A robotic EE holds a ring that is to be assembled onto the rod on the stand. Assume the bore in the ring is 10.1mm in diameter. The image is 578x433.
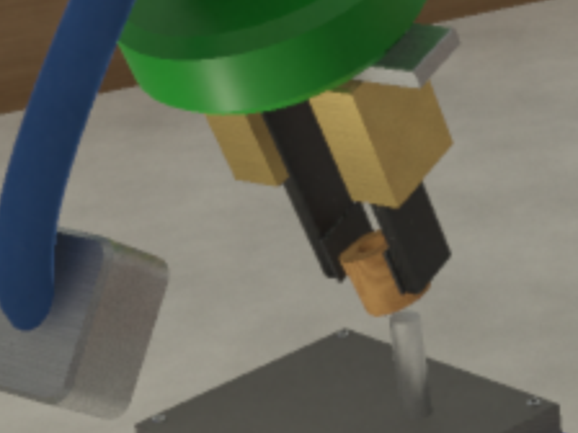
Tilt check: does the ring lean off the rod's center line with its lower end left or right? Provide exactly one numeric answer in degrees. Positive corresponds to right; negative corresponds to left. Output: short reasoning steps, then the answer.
Lower end at (399, 297)
10 mm back along its center line: (385, 269)
If it were straight, that would be at (395, 267)
The difference has a component of 10.7 px left
At about 3.4 px/mm, that's 10.7 / 3.4 = 3.1 mm
Its rear end leans asin(3.1 / 10) = 18° that way, so its lower end points right
Answer: 18
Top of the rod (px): (404, 317)
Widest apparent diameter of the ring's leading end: 70 px
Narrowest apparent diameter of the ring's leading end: 24 px
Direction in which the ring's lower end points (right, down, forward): [0.36, 0.85, 0.39]
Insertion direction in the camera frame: [0.05, 0.92, 0.39]
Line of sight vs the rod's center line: 66°
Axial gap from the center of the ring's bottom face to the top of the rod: 6.0 mm
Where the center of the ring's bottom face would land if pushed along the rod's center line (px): (401, 316)
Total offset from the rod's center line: 1.3 mm
